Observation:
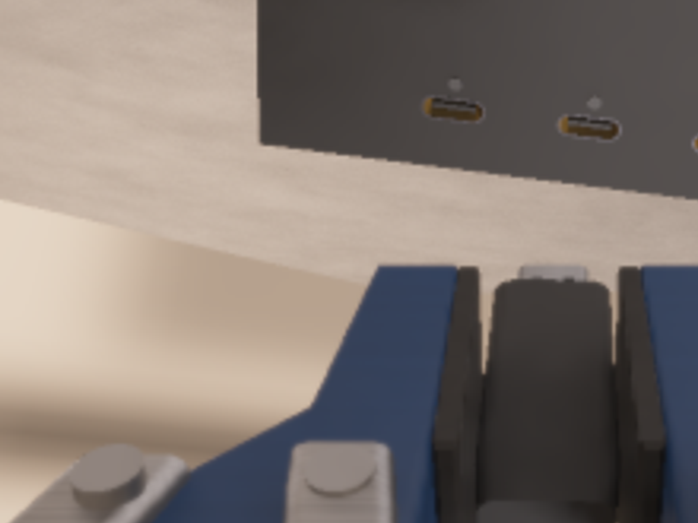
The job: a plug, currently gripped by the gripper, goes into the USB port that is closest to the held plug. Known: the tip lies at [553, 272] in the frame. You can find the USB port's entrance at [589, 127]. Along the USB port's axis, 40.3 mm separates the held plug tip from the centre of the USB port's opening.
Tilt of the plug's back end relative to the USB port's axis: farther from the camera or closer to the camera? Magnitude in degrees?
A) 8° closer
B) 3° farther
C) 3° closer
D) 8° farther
C
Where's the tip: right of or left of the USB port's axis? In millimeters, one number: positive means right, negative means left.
-4.9
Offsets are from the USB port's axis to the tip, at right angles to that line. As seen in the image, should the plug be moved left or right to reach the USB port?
Right
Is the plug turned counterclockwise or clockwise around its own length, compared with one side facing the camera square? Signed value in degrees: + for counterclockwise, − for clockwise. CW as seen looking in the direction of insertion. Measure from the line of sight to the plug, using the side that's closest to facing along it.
+1
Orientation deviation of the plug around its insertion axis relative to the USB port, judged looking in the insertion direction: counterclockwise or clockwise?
counterclockwise
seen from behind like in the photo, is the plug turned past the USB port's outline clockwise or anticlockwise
anticlockwise
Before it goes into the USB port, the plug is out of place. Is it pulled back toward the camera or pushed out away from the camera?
Pulled back
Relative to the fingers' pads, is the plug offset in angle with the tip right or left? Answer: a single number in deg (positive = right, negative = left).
+1
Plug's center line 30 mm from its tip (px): [548, 462]
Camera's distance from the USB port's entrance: 15.6 cm
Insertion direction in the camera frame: [0.02, -0.53, 0.85]
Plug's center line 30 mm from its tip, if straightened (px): [549, 473]
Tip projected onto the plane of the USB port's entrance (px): [556, 107]
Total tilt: 3°
